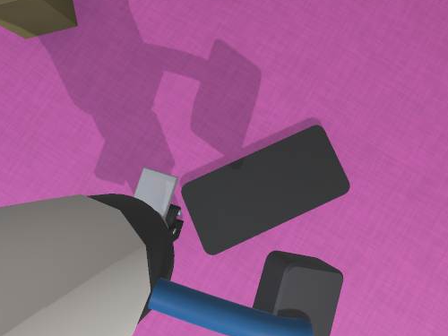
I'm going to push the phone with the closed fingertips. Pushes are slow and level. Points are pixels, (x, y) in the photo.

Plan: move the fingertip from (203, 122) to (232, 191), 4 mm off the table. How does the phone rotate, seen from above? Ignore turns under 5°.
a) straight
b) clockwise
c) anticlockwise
c
